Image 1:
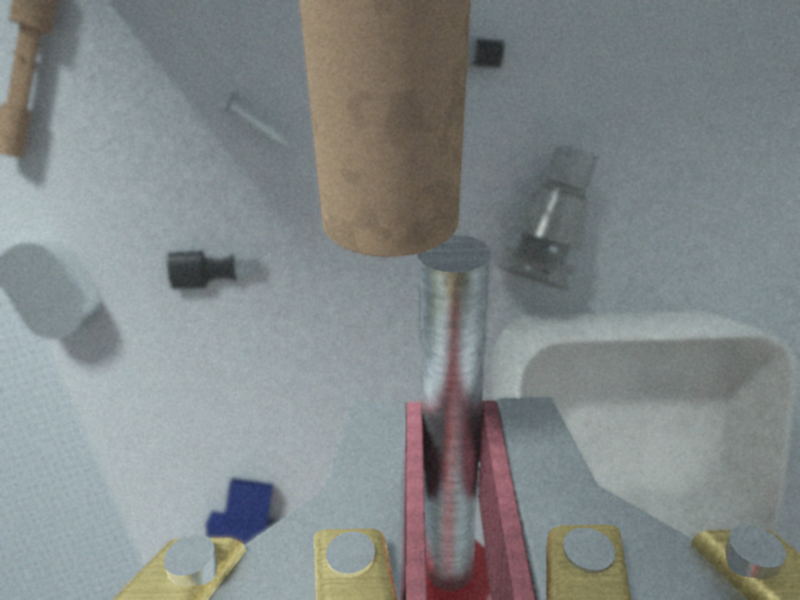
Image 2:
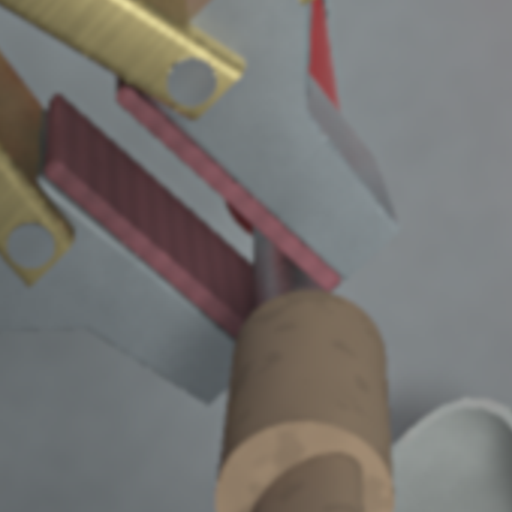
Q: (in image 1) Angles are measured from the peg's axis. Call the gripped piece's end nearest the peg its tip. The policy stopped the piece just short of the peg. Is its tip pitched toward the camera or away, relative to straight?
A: Its tip is pitched away from the camera.
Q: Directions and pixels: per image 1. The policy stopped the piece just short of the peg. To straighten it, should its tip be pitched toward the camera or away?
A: Its tip should be pitched toward the camera.
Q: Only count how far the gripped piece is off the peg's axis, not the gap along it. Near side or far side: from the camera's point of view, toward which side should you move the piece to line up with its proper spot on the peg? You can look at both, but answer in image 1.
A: Far side
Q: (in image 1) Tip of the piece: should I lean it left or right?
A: Right.
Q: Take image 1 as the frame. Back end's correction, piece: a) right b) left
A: b
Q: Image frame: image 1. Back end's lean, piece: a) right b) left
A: a
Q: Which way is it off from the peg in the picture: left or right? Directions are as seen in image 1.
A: Left
